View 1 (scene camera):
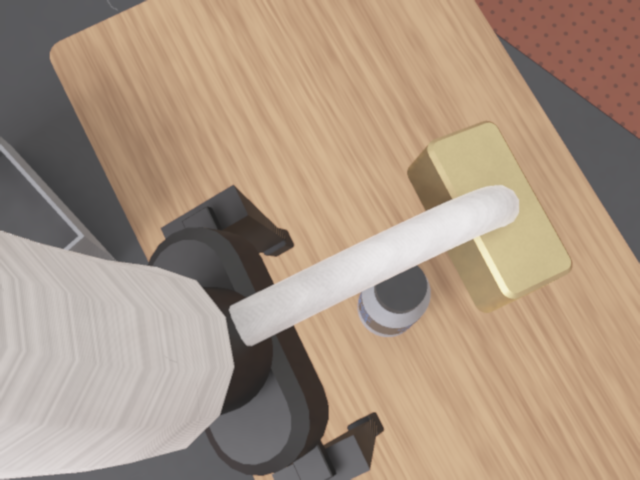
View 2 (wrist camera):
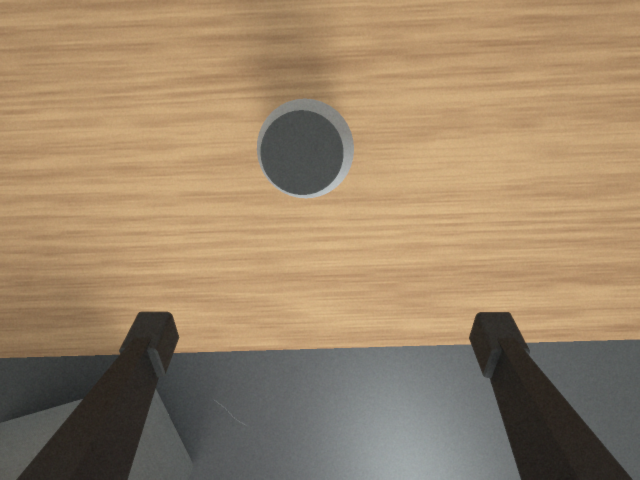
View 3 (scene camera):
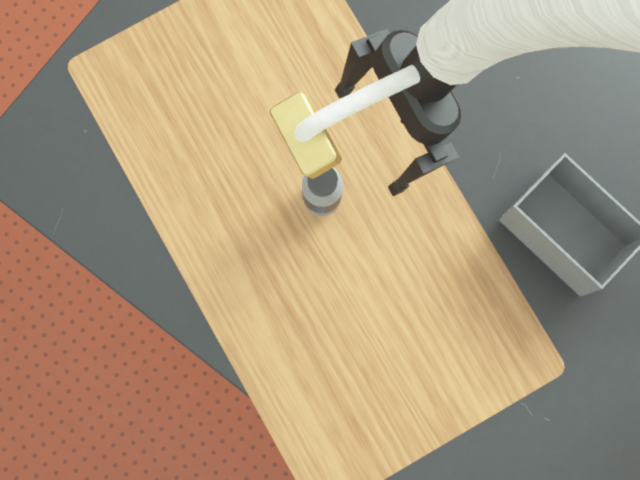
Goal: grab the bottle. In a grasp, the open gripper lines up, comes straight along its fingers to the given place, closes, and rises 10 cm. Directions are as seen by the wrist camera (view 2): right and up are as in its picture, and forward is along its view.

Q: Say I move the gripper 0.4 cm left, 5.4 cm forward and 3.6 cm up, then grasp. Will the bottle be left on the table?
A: Yes.
